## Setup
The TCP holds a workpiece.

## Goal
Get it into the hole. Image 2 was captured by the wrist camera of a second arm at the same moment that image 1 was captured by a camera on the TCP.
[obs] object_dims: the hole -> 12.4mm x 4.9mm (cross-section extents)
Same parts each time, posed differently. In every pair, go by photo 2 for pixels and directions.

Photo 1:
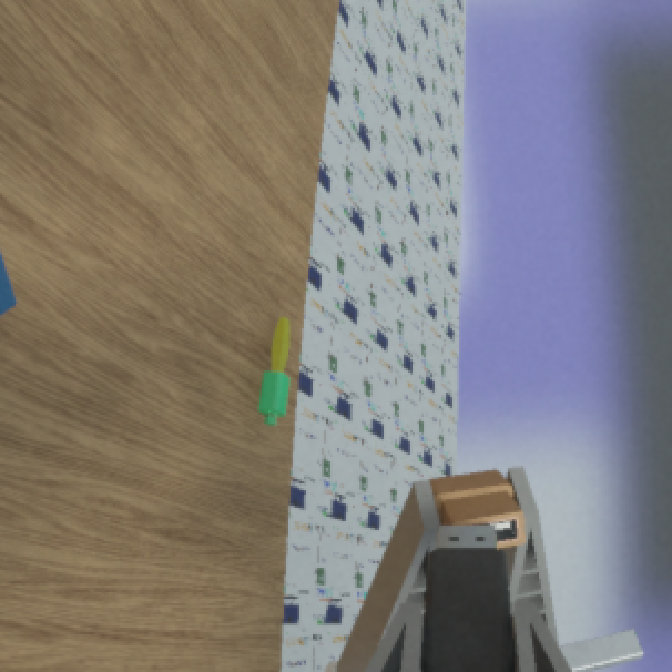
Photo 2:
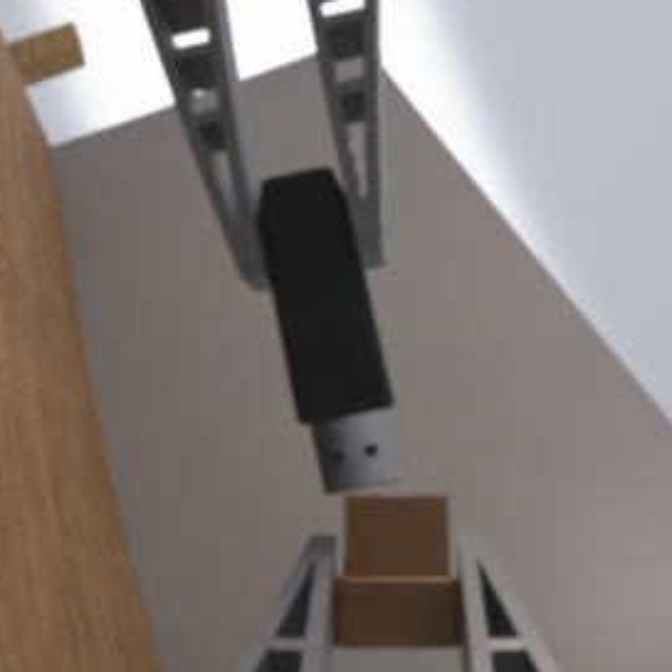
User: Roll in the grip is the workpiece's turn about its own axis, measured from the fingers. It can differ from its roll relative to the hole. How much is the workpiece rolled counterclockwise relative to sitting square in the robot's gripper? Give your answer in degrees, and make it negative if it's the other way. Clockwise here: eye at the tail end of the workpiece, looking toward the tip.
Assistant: 0
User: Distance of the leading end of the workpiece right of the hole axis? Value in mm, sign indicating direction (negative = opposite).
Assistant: -5.1
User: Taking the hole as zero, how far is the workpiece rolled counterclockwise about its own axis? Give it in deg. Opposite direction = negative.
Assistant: -3
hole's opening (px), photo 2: (396, 497)
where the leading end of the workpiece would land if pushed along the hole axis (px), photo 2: (363, 497)
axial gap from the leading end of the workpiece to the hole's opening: 1.6 mm

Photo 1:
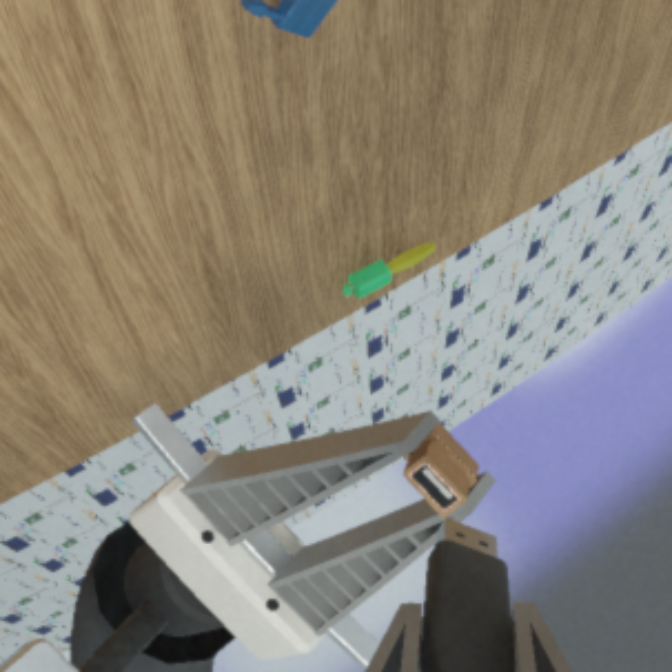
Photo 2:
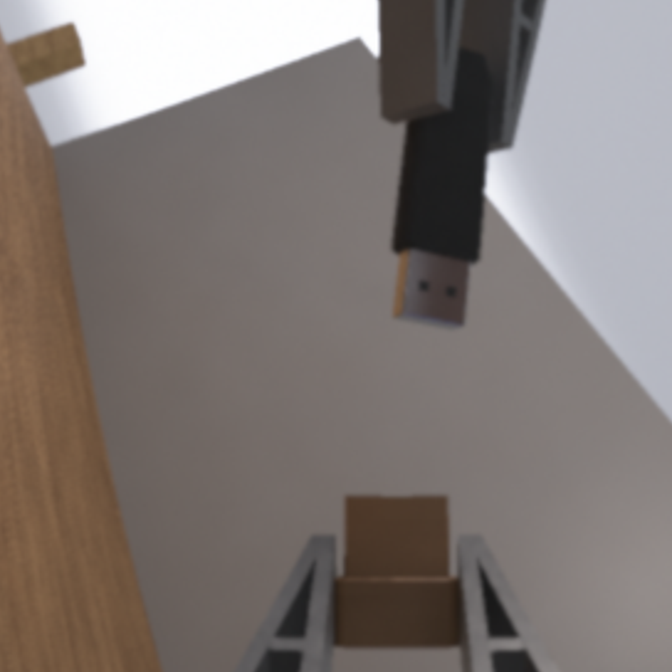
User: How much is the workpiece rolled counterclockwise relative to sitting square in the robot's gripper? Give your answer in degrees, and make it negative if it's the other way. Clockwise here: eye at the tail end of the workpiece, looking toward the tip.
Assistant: -25
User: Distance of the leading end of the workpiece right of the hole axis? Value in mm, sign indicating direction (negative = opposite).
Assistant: +5.3
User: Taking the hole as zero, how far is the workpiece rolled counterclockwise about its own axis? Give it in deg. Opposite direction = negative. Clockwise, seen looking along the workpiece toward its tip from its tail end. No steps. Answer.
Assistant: +24
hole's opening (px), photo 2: (396, 497)
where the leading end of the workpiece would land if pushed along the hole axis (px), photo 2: (430, 499)
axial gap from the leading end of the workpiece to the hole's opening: 30.9 mm

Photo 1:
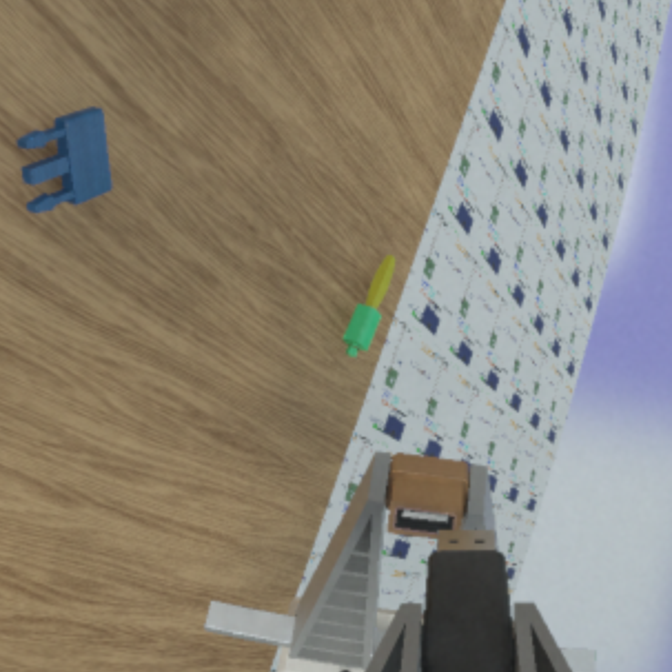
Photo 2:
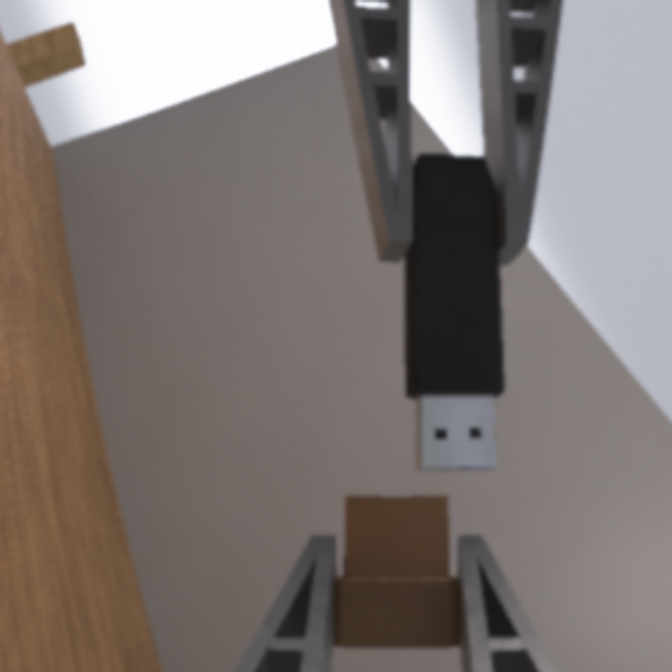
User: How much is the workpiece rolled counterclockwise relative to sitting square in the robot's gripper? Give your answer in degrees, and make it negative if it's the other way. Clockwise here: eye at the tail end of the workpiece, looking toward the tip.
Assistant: 0
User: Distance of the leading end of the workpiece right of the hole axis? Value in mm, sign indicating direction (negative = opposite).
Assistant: +9.2
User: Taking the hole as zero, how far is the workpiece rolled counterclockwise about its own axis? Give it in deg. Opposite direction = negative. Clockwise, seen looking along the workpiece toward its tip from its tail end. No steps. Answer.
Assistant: +8
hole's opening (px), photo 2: (396, 497)
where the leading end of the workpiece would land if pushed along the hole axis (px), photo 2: (456, 496)
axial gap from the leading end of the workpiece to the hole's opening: 4.3 mm

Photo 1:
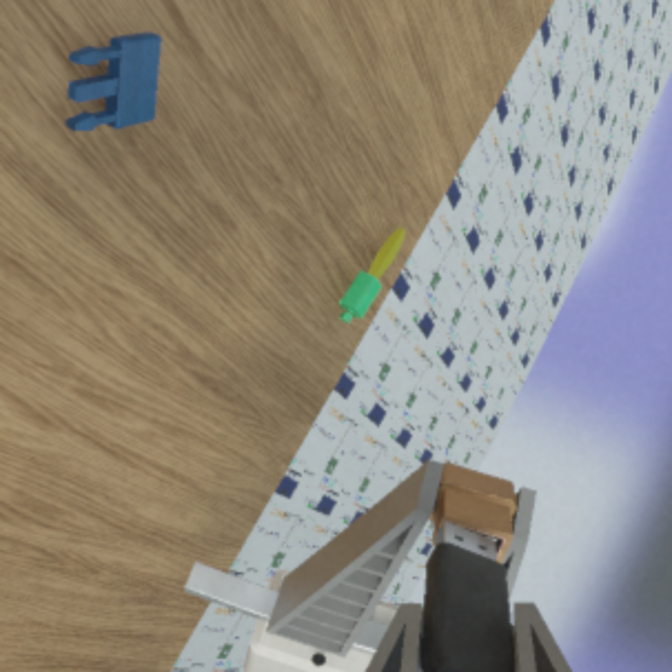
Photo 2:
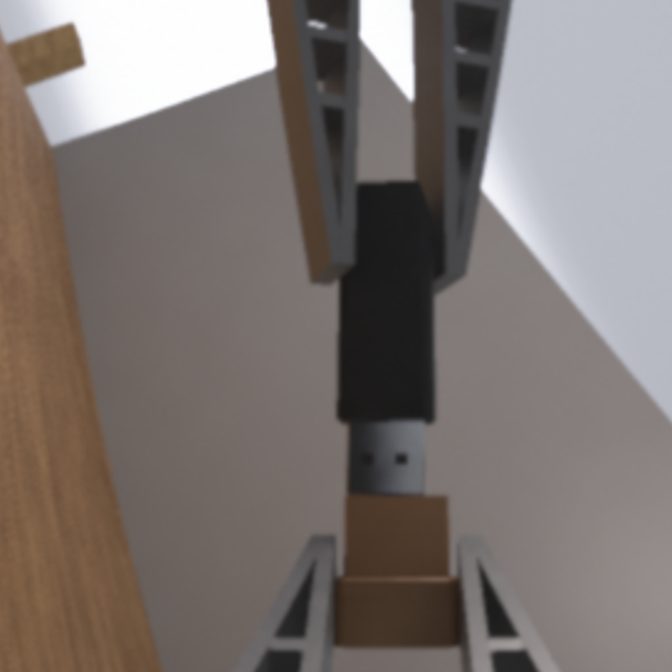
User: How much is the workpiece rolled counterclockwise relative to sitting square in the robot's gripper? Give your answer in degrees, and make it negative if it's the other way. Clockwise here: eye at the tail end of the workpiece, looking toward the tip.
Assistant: -26
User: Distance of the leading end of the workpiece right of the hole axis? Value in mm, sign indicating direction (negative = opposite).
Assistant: -1.5
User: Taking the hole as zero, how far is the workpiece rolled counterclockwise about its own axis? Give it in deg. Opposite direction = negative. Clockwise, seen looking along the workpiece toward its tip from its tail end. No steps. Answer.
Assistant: -7
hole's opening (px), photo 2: (396, 497)
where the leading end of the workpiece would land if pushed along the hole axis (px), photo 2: (386, 497)
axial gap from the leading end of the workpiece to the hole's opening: 0.3 mm

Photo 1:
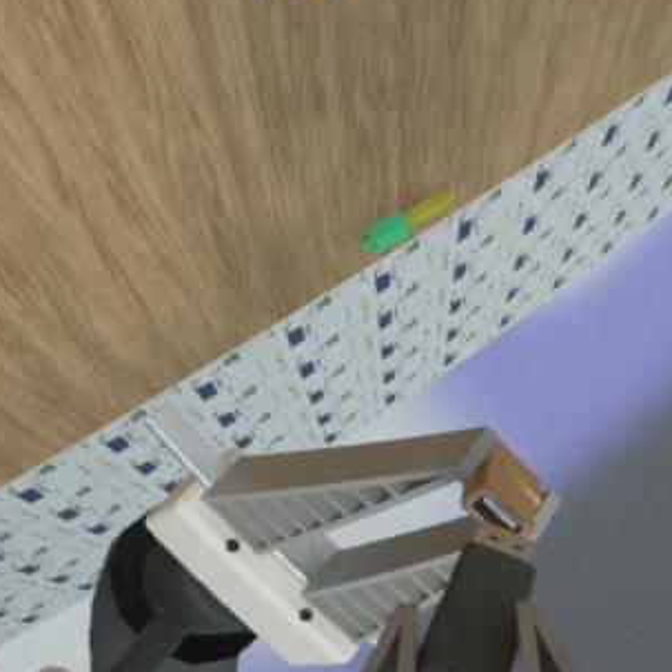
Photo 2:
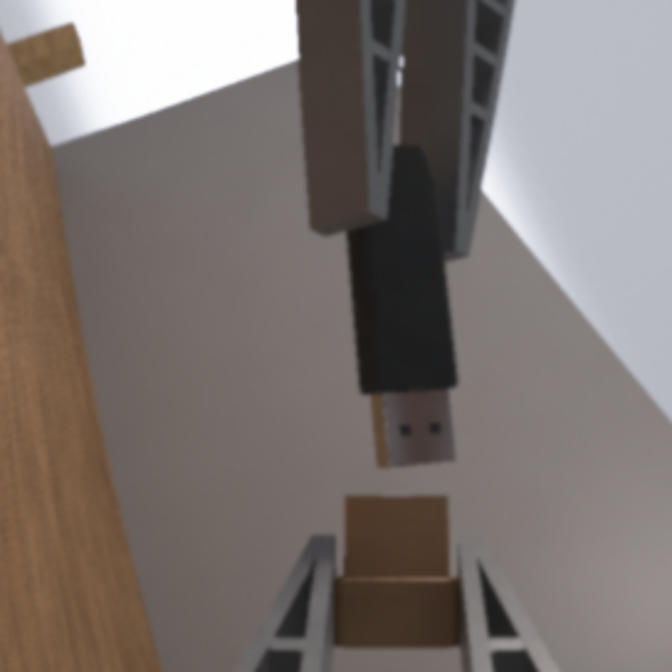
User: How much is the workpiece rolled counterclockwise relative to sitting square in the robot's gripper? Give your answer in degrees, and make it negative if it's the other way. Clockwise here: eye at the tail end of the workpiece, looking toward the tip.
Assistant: -21
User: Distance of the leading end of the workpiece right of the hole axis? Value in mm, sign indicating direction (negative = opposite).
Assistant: +3.2
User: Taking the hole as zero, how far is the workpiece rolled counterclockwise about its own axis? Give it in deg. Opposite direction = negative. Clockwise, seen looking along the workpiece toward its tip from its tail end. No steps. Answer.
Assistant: +26
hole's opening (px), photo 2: (396, 497)
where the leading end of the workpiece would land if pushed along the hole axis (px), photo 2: (417, 497)
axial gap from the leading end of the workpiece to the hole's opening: 5.2 mm

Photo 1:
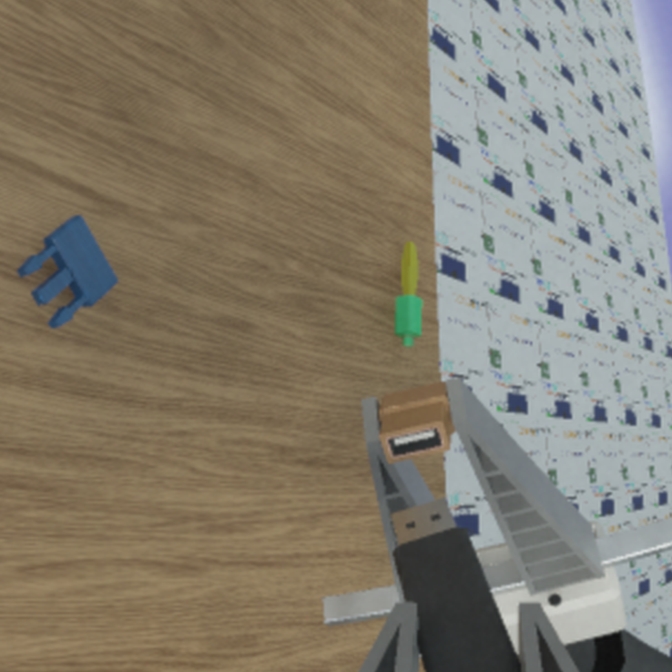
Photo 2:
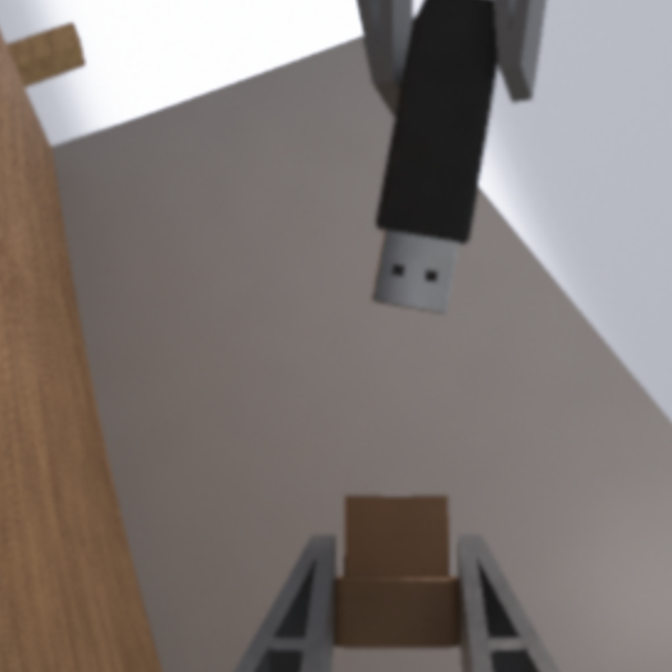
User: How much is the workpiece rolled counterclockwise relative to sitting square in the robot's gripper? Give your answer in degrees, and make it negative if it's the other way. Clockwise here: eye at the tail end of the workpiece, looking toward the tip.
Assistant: +14
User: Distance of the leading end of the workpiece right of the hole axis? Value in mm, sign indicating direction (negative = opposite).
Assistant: +1.9
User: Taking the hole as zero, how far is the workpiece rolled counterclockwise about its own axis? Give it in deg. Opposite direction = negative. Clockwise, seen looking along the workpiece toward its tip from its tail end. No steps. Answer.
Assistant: 0
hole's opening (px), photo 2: (396, 497)
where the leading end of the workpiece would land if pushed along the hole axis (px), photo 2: (409, 496)
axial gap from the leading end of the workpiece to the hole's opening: 30.5 mm
